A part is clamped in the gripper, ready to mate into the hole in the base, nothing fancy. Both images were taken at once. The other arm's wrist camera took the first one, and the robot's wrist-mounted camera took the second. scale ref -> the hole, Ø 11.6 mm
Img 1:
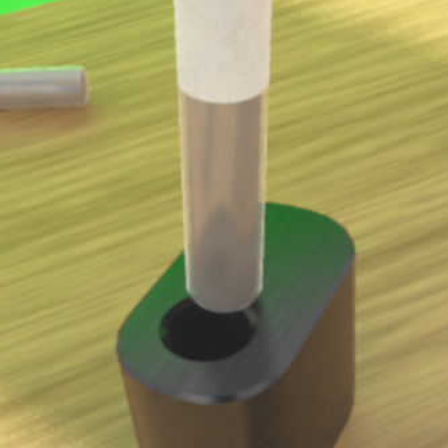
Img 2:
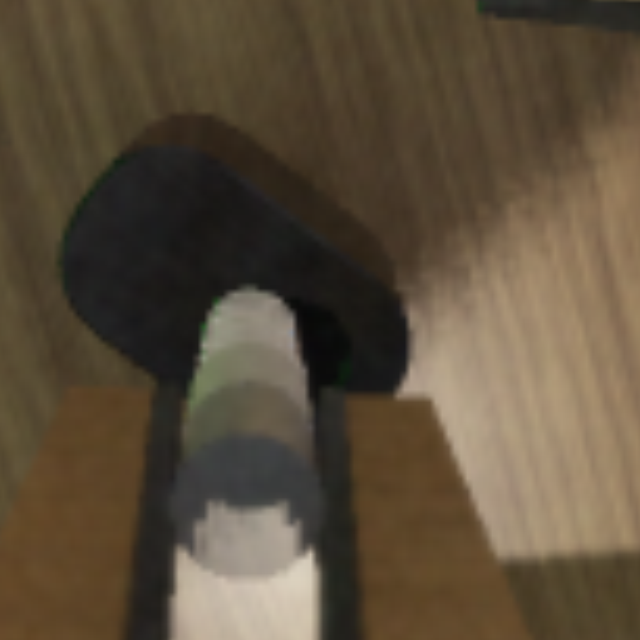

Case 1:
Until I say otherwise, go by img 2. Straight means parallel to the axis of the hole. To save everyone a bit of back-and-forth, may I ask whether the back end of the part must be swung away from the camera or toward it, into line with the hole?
Away
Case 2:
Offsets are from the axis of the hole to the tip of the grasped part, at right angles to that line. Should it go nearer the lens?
No
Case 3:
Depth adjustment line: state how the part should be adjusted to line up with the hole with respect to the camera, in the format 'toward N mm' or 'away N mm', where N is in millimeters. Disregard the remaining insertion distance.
away 2.8 mm
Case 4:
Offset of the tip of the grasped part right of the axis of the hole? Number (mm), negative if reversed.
-4.9
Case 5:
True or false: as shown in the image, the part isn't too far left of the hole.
False
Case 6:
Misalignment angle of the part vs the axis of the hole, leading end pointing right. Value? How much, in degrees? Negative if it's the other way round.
-1
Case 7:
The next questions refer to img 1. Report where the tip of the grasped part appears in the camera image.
x=224, y=288
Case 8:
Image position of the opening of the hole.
x=208, y=325
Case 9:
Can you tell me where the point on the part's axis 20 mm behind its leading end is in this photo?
x=223, y=171
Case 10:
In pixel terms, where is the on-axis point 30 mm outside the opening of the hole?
x=182, y=139
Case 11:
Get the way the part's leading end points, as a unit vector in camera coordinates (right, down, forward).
[0.01, 0.77, 0.64]
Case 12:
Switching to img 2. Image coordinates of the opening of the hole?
x=293, y=356
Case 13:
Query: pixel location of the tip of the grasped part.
x=250, y=334
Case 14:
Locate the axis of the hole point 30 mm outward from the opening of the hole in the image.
x=291, y=443
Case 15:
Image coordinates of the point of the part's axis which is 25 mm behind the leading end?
x=249, y=381
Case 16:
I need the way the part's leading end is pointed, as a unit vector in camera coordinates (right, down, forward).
[-0.07, -0.05, 1.00]
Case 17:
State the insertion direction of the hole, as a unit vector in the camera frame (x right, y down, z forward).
[-0.04, -0.13, 0.99]
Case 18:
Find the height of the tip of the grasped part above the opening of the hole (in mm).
2.0
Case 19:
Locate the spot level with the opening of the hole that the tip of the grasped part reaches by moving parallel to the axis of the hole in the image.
x=251, y=329
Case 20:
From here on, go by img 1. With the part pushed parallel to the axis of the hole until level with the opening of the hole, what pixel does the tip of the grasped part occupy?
x=225, y=299
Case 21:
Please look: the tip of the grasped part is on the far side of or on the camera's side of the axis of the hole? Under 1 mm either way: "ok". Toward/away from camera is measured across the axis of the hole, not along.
Far side
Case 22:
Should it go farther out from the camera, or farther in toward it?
Farther in toward the camera, 4.9 mm.
